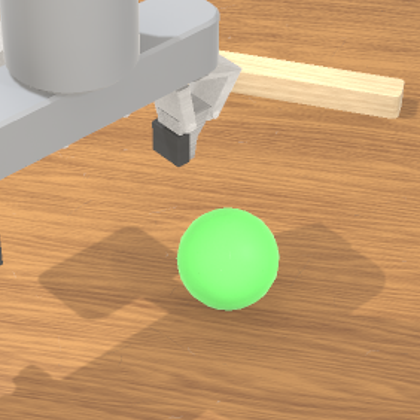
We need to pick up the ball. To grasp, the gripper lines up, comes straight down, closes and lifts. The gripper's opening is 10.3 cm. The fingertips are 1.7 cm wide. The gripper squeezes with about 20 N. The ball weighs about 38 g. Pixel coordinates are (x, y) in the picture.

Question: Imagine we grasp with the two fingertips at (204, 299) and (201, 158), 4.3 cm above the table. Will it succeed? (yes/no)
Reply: no
